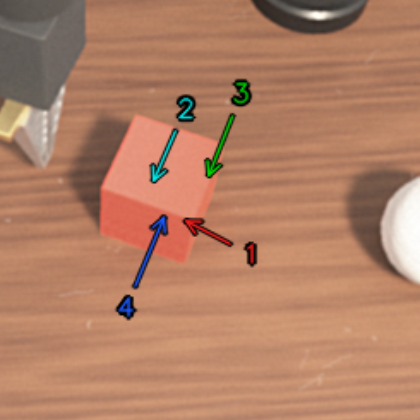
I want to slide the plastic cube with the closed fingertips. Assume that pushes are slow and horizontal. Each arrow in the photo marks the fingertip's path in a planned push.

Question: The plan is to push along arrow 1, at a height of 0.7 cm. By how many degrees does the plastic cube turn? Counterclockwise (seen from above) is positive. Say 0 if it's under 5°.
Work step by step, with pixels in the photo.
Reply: The push goes from (230, 244) to (186, 221).
In the photo, it goes mostly left.
The center of mass is at (160, 190). Projected to the push's height, it's at (158, 207).
The push's line passes through the center of mass.
Pushing left, through the center of mass, slides it with almost no turn.
Answer: 0
